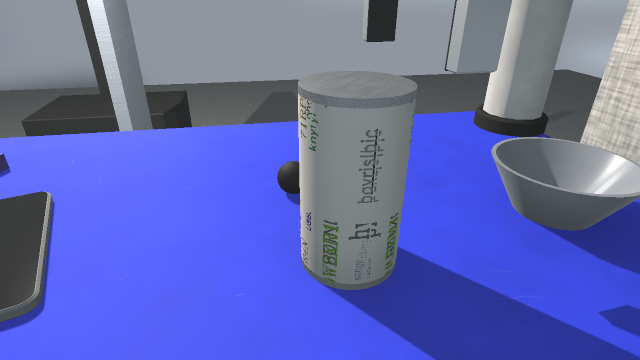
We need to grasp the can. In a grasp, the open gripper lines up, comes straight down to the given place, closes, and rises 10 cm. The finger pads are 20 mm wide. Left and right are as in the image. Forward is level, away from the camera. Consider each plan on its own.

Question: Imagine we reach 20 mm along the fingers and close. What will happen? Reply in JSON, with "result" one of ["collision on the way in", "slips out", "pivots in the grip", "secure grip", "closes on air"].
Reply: {"result": "slips out"}

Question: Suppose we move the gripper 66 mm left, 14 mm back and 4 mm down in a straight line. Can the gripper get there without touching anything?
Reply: Yes

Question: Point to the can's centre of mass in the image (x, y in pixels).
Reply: (351, 179)

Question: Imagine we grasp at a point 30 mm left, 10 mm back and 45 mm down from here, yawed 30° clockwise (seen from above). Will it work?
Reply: Yes.

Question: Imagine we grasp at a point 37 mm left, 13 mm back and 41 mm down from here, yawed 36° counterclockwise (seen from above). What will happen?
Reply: It's held firmly, and lifts cleanly.

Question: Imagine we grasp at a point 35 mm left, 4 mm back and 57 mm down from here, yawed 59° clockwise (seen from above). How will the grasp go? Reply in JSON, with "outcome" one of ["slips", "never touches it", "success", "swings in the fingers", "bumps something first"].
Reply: {"outcome": "success"}

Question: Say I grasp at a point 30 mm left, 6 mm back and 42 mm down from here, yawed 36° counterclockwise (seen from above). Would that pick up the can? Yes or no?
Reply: Yes

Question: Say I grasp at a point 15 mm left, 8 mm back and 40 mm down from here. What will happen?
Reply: It's held firmly, and lifts cleanly.

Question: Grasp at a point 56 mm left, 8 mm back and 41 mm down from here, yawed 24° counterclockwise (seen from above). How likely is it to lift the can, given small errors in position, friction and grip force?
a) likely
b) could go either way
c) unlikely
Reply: b

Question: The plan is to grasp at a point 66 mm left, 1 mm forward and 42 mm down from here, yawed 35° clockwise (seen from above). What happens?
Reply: It slips out as the fingers close.

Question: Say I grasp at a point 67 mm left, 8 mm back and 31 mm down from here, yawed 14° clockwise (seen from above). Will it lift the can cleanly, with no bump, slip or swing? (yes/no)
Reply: no

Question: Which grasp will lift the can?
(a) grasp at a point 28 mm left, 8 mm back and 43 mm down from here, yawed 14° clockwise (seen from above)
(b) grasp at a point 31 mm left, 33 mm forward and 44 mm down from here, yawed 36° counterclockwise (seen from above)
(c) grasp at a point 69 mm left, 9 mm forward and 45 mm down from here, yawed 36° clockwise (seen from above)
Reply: (a)
